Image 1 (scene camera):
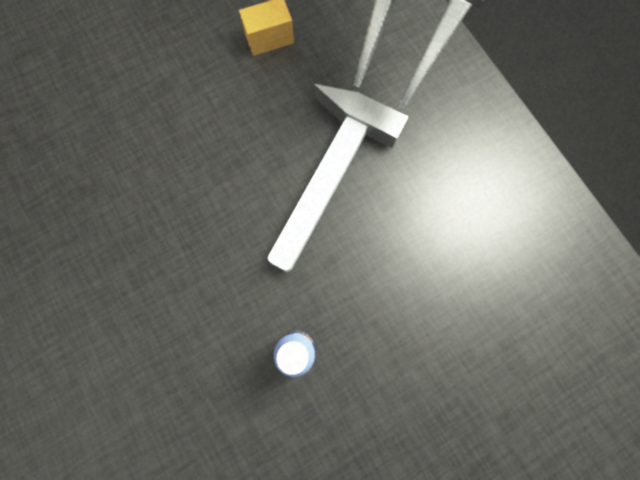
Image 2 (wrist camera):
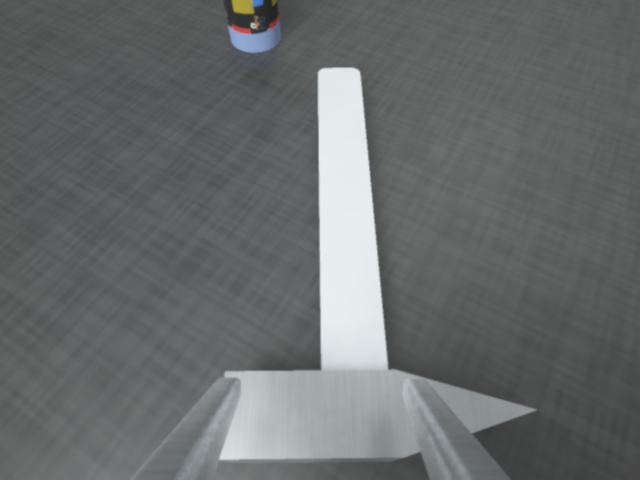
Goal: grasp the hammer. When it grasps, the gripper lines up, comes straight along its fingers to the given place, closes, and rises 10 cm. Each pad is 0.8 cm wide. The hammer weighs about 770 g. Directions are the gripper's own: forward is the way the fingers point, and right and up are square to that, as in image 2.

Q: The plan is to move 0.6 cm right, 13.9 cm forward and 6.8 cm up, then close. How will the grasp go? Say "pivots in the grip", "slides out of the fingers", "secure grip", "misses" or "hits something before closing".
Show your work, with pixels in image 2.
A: Open fingertips: [294, 166] and [372, 167]
Their height above the table: 0.7 cm
Way in: clear.
The fingers overlap it by 2.4 cm from their tips.
Width at the pads: 2.8 cm
Once gripped, the pads press on it head-on.
Weight: about 770 g
Center of mass: [345, 388]
That's more twist than the pads can resist.
Answer: pivots in the grip
